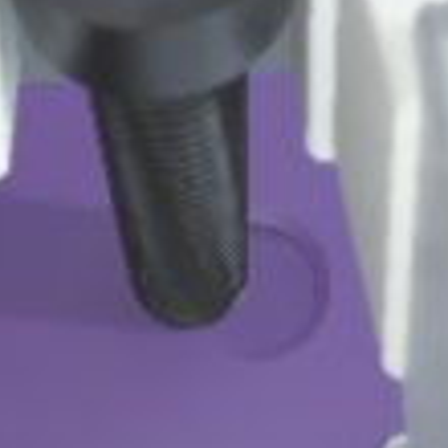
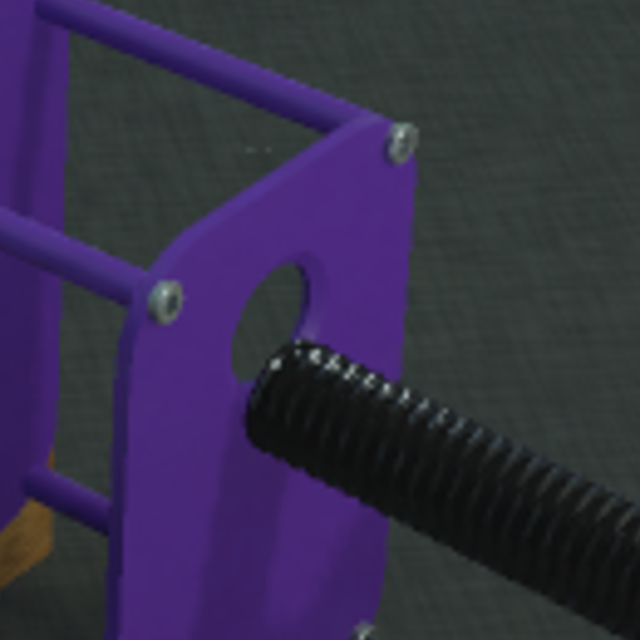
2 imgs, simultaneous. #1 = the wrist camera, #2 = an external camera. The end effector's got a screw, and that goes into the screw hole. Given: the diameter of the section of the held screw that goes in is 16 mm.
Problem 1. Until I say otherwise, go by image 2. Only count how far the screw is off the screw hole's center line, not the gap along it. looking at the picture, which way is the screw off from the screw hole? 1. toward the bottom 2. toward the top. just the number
1

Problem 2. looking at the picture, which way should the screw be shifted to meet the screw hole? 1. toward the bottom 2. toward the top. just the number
2

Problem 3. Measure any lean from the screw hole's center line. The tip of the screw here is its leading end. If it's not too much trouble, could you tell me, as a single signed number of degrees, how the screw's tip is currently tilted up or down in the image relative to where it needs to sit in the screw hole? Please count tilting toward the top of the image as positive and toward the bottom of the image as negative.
+2°

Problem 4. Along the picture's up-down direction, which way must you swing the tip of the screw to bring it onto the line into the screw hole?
Downward

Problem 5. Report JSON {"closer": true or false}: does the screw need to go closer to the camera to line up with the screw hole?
{"closer": true}

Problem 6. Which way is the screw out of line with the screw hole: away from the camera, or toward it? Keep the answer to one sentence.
It is out of line away from the camera.
